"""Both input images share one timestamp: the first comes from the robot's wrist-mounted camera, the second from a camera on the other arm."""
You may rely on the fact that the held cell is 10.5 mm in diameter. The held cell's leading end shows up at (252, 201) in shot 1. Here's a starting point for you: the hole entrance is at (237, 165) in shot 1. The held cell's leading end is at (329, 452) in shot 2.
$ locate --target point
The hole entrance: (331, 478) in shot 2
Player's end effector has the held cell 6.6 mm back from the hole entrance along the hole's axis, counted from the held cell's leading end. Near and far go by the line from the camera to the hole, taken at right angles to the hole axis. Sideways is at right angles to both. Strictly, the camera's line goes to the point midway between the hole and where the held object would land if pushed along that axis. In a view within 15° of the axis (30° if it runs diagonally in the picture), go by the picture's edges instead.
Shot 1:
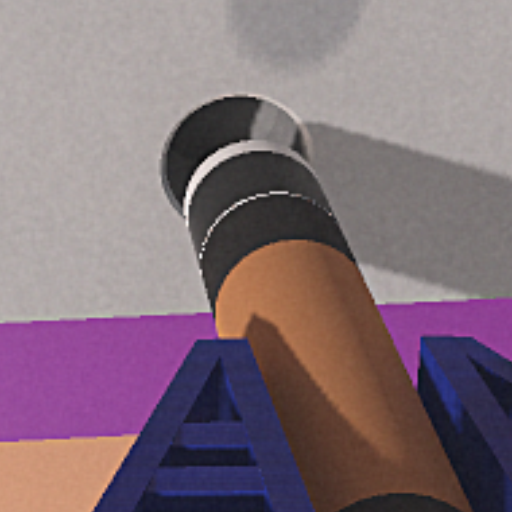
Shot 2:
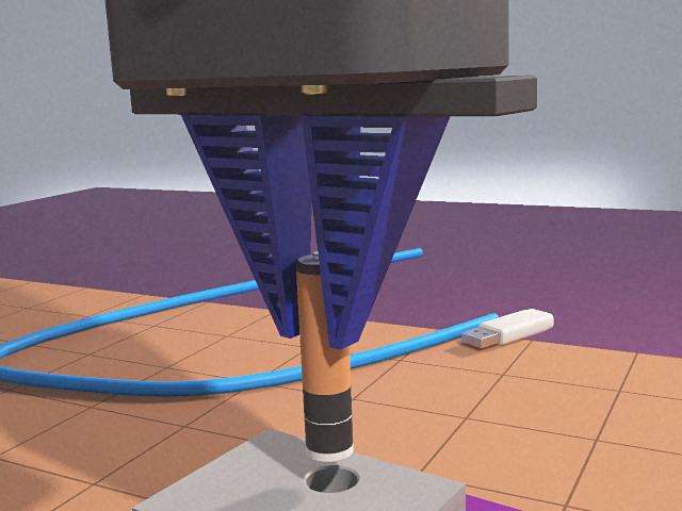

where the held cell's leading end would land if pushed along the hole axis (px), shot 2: (331, 479)
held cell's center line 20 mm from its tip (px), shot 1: (305, 346)
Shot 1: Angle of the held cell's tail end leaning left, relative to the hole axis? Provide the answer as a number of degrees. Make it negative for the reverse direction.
0
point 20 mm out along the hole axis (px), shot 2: (327, 394)
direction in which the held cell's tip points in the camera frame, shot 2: [0.04, 0.97, 0.23]
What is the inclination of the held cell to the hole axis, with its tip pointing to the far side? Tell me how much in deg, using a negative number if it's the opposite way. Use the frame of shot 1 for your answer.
0
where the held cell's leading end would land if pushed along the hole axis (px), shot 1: (237, 162)
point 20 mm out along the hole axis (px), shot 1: (286, 296)
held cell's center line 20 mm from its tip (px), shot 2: (325, 366)
